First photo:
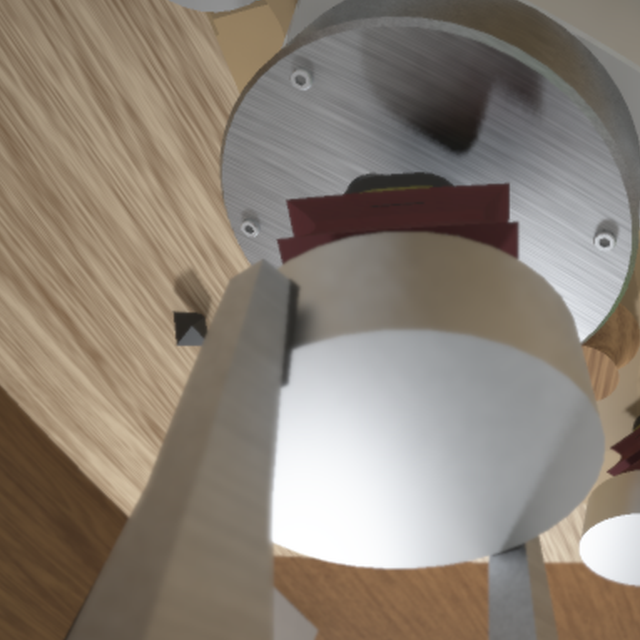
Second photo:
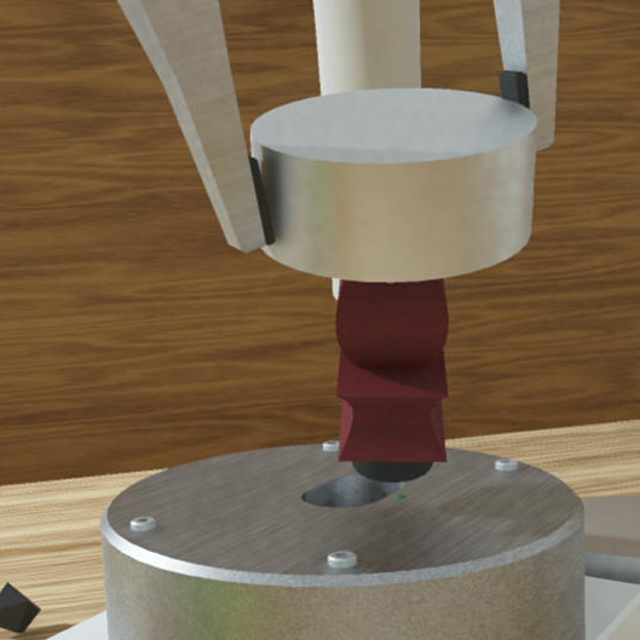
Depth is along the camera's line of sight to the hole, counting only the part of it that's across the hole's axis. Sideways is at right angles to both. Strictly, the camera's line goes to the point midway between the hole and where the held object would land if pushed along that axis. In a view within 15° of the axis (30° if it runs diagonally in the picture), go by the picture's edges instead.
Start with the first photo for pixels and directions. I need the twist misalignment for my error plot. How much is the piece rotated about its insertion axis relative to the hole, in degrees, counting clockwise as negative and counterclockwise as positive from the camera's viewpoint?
28°
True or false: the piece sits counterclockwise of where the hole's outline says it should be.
True.
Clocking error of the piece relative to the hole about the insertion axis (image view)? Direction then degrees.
CCW 28 deg
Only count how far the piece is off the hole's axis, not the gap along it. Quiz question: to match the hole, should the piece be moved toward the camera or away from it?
Away from it
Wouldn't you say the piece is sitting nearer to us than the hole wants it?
Yes
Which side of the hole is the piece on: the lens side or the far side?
the lens side
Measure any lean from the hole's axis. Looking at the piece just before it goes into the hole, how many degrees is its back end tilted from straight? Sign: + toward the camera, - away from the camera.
+10°
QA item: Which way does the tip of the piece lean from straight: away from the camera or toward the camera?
The tip leans 10° away from the camera.
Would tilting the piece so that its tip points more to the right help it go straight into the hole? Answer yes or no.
yes
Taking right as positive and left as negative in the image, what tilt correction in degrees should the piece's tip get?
14°
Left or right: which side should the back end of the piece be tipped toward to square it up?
Left
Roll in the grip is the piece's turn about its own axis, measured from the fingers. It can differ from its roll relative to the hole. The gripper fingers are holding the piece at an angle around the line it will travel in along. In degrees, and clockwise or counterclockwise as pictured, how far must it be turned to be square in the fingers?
31 degrees, counterclockwise
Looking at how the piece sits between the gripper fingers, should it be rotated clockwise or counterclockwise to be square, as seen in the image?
Counterclockwise
